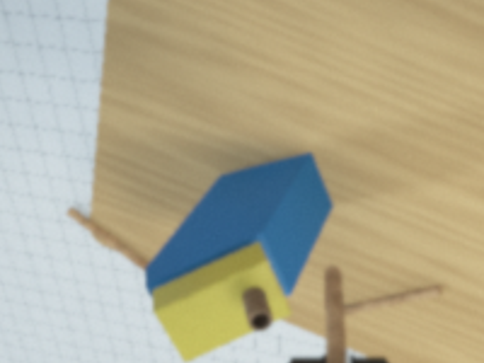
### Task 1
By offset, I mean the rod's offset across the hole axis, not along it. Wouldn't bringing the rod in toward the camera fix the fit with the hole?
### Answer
No

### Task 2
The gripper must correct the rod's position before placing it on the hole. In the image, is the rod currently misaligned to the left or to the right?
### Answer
To the right

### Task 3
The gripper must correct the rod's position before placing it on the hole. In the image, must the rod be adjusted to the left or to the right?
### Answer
To the left

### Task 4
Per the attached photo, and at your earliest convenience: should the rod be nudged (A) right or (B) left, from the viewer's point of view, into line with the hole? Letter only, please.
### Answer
B

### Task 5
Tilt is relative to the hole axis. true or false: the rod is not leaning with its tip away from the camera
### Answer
true

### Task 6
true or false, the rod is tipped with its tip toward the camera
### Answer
true

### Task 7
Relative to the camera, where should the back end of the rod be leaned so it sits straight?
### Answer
Toward the camera

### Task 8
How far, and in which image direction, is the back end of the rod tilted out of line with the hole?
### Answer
14° to the left

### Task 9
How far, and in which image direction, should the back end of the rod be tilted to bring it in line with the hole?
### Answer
14° to the right

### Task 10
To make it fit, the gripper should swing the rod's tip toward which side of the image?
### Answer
Left
